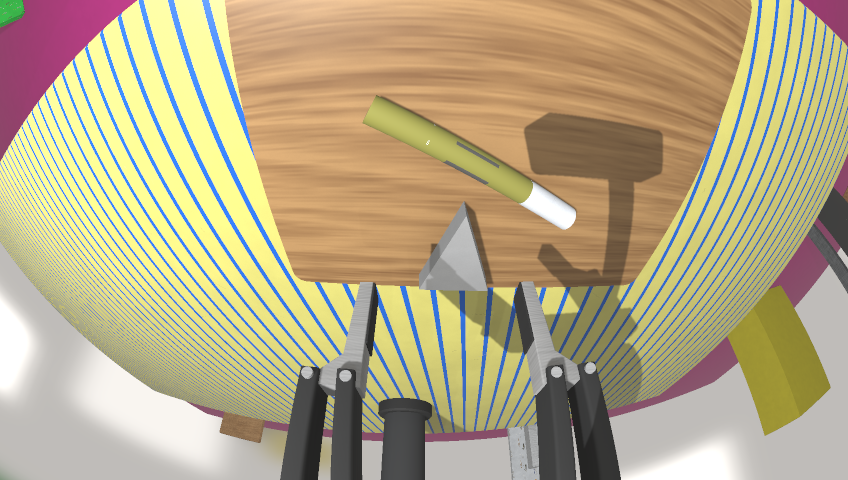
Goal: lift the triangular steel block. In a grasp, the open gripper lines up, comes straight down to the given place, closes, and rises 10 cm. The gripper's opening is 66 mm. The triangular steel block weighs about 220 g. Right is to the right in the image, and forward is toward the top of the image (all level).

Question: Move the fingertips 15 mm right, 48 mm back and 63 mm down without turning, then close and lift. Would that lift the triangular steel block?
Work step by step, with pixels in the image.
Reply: Open fingertips: (415, 261) and (506, 261)
Their height above the table: 7 mm
Way in: clear.
The fingers overlap it by 8 mm from their tips.
Width at the pads: 39 mm
Once gripped, the pads press on it about 20° from head-on.
Weight: about 220 g
Center of mass: (456, 261), 1 mm horizontally from the middle of where it's gripped
The pads can hold that.
Answer: Yes
